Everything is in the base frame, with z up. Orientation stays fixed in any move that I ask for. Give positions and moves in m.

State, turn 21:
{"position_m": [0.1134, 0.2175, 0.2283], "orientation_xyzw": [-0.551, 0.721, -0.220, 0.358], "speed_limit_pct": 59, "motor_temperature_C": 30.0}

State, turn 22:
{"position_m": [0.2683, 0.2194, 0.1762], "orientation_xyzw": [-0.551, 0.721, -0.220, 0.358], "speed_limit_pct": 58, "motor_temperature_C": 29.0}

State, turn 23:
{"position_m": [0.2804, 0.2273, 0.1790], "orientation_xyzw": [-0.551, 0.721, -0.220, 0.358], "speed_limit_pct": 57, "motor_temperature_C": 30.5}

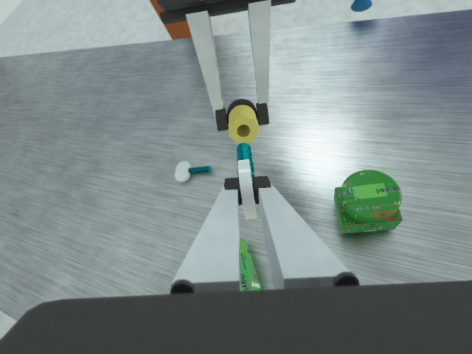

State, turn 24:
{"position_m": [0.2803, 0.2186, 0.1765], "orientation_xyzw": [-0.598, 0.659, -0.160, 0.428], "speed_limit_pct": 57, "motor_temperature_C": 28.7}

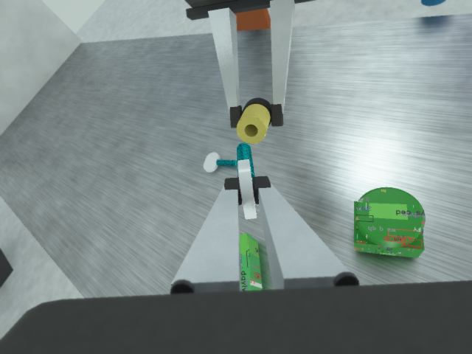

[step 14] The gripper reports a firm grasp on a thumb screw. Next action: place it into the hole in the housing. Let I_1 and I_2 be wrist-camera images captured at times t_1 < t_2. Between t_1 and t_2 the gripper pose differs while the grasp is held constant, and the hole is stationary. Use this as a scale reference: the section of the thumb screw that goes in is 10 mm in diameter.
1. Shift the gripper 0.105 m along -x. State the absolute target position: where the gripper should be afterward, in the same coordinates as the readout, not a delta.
[0.1753, 0.2186, 0.1765]
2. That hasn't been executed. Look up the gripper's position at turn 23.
[0.2804, 0.2273, 0.1790]
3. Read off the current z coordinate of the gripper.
0.1765 m
